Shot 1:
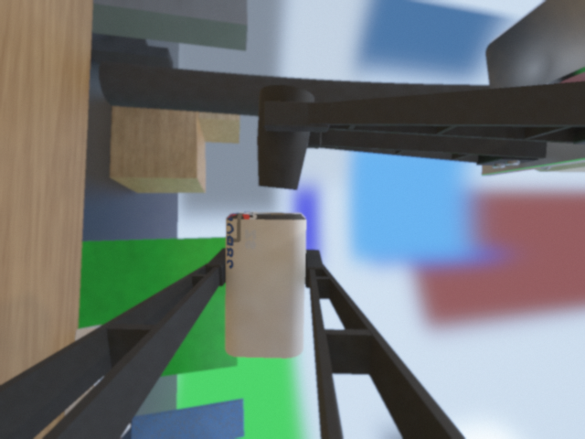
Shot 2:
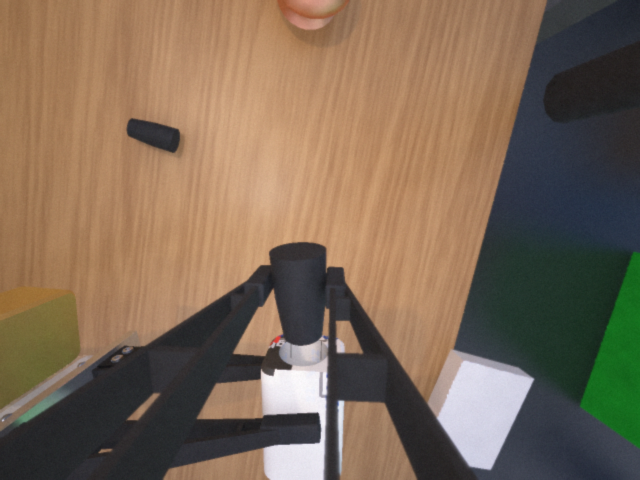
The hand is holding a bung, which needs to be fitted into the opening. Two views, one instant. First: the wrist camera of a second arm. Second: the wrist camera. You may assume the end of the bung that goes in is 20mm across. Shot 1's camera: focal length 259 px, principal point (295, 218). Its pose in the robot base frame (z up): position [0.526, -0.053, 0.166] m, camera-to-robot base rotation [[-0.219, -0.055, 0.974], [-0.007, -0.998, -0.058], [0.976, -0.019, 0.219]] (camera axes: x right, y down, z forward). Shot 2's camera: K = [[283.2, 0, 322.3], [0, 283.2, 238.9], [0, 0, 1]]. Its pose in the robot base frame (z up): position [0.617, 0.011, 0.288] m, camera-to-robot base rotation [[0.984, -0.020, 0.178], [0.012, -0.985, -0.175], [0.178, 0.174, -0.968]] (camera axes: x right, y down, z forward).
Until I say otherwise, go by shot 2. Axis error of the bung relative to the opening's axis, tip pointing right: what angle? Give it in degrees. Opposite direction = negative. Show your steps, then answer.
Tip at (303, 333)
30 mm back along its center line: (298, 263)
If it were straight, that would be at (303, 261)
The difference has a component of 4.6 px left
At about 2.66 px/mm, that's 4.6 / 2.66 = 1.7 mm
Its tail end leans asin(1.7 / 30) = 3° that way, so its tip points right
Final answer: 3
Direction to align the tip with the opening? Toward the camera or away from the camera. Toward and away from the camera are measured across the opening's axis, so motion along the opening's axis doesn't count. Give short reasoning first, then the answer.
Shot 2: tip at (303, 333), opening at (303, 350)
Shot 1: tip at (277, 188), opening at (268, 213)
Let g be the gap along the axis, d the offset away from shot 2's camera, and s the offset to the right in shot 2
s ≈ -0.3 mm
In shot 2 it looks 6.5 mm out along the axis: 0.84 g + 0.54 d = 6.5
In shot 1 it looks 3.6 mm across the axis (right is positive): -1.0 d - 0.01 s = 3.6
Solving: g = 10.1 mm, d = -3.6 mm
Final answer: Away
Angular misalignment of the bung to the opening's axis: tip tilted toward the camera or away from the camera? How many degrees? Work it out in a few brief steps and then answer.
Tip at (303, 333)
30 mm back along its center line: (298, 263)
If it were straight, that would be at (303, 261)
The difference has a component of 1.9 px toward the camera
At about 0.74 px/mm, that's 1.9 / 0.74 = 2.6 mm
Its tail end leans asin(2.6 / 30) = 5° that way, so its tip points away from the camera
Final answer: Away, 5°
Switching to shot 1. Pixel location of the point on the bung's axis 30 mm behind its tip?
(285, 110)
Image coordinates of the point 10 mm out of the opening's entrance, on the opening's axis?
(268, 188)
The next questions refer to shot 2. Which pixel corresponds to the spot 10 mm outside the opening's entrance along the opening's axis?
(303, 329)
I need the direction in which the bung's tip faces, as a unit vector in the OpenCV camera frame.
[0.04, 0.96, 0.28]
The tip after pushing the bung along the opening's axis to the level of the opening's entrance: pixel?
(303, 355)
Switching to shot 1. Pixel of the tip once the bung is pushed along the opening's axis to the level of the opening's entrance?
(277, 213)
